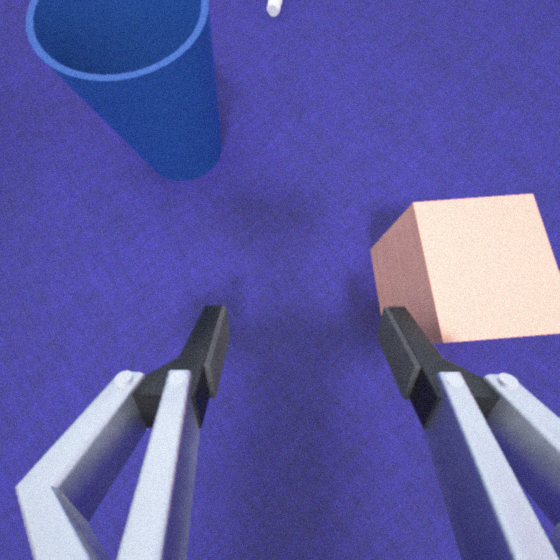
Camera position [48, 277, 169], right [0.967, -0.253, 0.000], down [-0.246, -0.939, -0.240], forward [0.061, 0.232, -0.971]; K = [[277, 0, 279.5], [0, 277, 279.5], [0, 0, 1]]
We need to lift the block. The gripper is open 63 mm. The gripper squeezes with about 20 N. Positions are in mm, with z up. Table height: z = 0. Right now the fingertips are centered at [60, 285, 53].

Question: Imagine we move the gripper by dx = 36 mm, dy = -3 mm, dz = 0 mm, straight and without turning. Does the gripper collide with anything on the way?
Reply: Yes.

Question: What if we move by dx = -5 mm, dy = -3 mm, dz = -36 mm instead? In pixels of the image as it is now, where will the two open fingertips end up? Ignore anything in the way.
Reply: [232, 336] and [348, 336]

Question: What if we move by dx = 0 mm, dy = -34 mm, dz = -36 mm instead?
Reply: [255, 392] and [377, 393]

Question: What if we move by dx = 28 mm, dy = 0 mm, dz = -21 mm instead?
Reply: [292, 310] and [418, 311]

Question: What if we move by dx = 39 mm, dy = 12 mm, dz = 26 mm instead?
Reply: [319, 250] and [501, 251]
